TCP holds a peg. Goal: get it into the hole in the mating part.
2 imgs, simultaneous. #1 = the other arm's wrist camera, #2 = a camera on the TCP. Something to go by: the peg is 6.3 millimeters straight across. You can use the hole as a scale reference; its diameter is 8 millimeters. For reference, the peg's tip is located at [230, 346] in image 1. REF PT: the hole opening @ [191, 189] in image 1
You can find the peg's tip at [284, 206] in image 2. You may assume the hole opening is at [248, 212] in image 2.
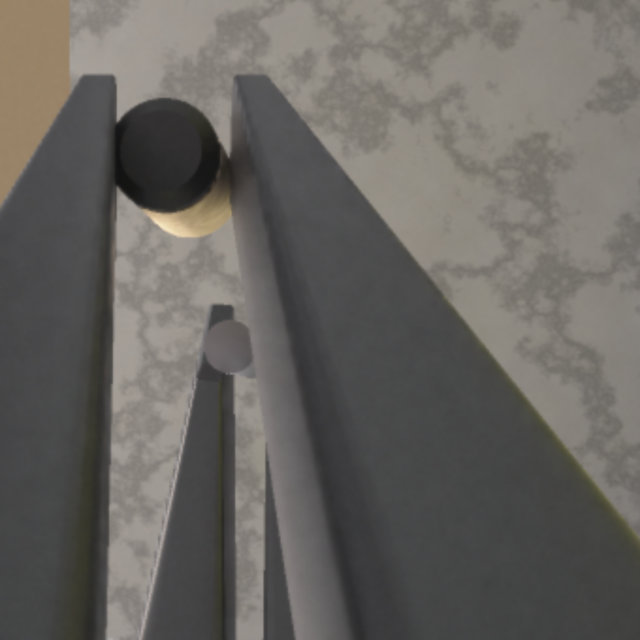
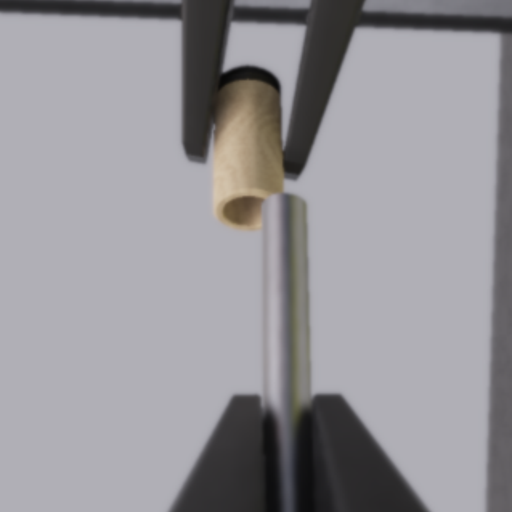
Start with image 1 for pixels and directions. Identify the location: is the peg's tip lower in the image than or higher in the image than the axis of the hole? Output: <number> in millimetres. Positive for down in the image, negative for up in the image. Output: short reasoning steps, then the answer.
Leading end at [230, 346], hole at [191, 189]
Gap along the axis ≈ 11.4 mm
Pushed straight in, it lands at [221, 342]
Its miss has a component of 153.4 px down in the image
Scale that way ≈ 8.82 px/mm
Offset = 153.4 / 8.82 = 17.4 mm
=> 17.4

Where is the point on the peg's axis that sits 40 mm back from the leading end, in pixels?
[250, 356]

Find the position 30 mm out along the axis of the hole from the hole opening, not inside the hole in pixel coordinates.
[216, 221]

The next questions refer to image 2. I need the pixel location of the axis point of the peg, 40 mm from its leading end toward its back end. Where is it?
[287, 471]

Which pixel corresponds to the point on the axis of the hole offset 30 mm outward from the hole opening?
[250, 382]

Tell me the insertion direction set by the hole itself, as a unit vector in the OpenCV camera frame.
[-0.01, -0.89, 0.46]

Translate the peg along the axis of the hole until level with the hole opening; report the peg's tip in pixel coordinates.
[282, 141]

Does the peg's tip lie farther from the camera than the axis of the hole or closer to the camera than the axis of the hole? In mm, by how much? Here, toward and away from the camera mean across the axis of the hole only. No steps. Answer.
closer, 16.9 mm

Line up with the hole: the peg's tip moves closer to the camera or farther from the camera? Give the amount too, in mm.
farther, 16.9 mm
